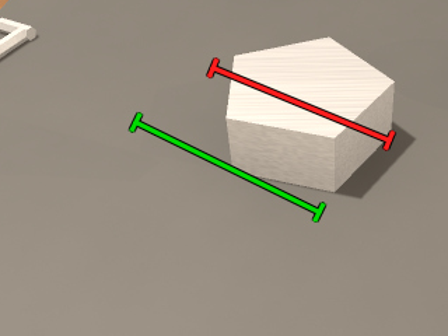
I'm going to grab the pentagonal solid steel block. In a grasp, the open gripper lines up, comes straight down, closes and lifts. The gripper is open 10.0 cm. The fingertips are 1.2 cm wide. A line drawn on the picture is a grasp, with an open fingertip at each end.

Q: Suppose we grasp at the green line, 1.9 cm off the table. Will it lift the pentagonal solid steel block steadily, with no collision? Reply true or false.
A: false
